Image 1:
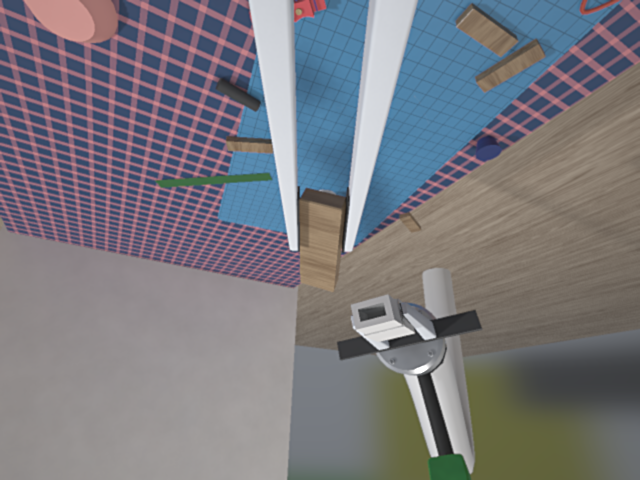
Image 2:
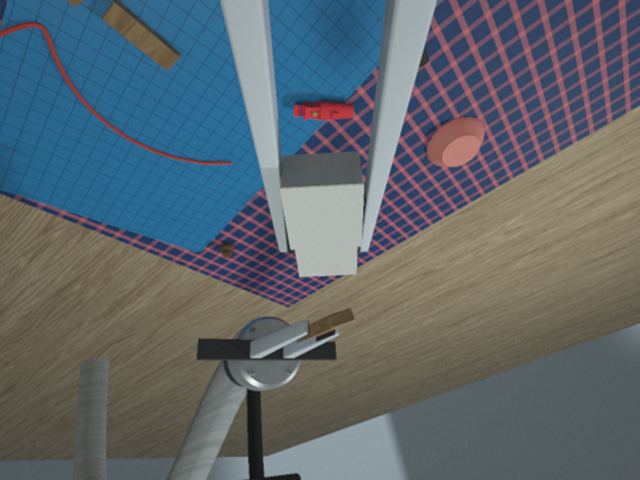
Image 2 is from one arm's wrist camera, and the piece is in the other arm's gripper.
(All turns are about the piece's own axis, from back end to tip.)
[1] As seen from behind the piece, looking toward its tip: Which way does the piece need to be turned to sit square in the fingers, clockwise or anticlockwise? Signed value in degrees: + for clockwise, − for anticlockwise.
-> -18

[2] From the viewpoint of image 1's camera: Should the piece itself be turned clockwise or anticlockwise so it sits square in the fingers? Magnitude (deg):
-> anticlockwise, 18°

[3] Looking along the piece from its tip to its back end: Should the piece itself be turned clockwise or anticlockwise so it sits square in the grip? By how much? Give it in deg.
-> clockwise, 18°

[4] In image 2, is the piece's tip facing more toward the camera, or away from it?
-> toward
